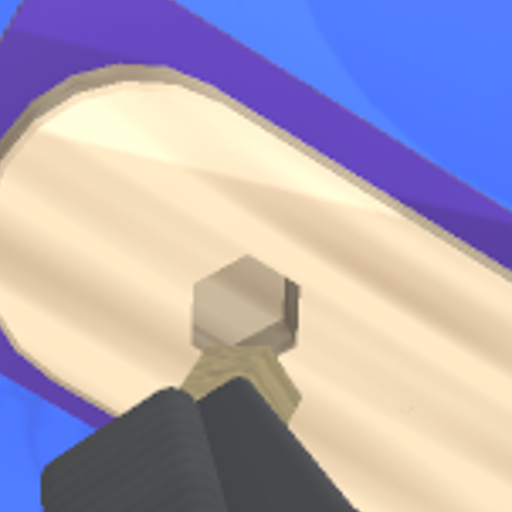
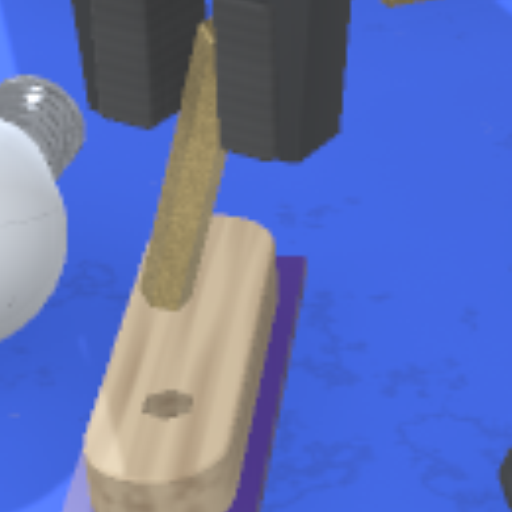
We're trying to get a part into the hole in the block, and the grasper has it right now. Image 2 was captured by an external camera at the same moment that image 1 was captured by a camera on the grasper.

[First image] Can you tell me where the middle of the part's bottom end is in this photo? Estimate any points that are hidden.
(243, 393)
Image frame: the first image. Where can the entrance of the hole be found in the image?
(245, 315)
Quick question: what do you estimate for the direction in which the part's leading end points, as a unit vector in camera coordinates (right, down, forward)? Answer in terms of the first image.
[0.28, -0.46, 0.84]
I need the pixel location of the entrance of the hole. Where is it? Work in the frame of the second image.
(168, 404)
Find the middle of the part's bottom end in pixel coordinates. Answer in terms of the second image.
(164, 295)
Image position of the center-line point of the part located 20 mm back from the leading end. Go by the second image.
(191, 184)
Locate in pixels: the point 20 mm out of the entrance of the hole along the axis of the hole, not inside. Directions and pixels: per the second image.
(155, 280)
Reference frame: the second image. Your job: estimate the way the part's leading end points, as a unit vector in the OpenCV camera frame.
[-0.32, 0.65, 0.69]
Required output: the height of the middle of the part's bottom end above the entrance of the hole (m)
0.0184 m
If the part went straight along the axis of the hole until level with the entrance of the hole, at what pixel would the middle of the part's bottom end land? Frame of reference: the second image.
(176, 409)
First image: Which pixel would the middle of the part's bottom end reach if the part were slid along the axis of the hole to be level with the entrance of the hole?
(216, 322)
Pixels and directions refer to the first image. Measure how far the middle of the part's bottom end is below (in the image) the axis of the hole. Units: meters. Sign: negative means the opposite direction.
0.0005
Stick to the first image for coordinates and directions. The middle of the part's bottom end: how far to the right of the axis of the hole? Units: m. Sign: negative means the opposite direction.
-0.0018
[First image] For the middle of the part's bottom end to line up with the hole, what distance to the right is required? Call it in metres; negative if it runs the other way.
0.0018
